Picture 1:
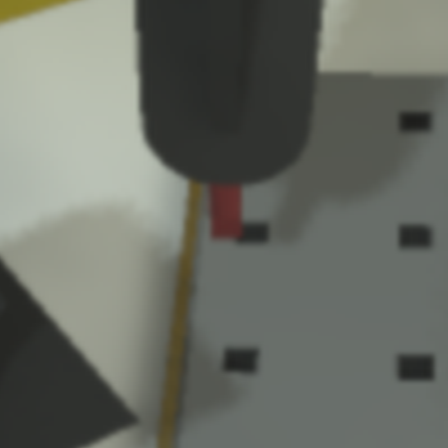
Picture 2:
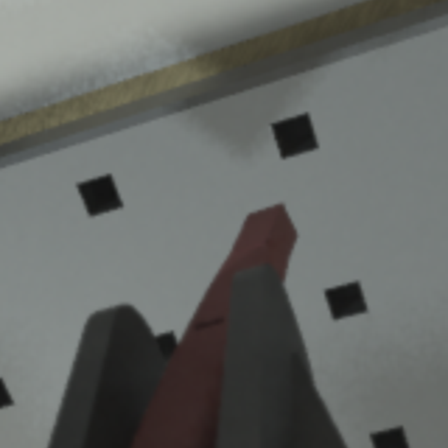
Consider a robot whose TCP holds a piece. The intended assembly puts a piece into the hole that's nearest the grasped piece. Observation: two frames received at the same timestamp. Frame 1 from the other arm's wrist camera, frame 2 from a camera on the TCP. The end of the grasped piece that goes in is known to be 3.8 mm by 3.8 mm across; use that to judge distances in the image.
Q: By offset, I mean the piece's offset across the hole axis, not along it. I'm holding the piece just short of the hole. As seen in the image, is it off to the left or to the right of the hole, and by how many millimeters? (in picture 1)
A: To the left, 1.4 mm
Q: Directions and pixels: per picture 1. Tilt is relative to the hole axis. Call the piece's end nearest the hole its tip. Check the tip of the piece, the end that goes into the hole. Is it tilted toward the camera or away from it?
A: Away from it
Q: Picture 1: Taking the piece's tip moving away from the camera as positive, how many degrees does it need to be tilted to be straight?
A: -11°
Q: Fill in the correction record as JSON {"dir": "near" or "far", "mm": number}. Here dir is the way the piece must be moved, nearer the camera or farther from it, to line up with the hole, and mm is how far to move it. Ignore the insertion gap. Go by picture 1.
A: {"dir": "far", "mm": 1.6}
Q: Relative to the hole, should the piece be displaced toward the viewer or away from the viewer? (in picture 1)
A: Away from the viewer
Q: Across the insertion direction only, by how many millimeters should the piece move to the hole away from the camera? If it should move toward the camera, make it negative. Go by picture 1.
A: +1.6 mm
